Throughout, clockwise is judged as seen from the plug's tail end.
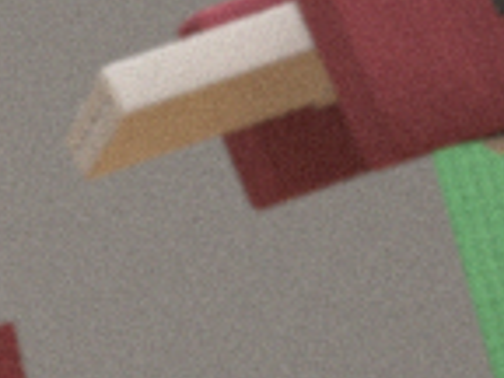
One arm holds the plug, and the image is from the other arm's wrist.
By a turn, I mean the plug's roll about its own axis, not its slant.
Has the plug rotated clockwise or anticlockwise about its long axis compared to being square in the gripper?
clockwise
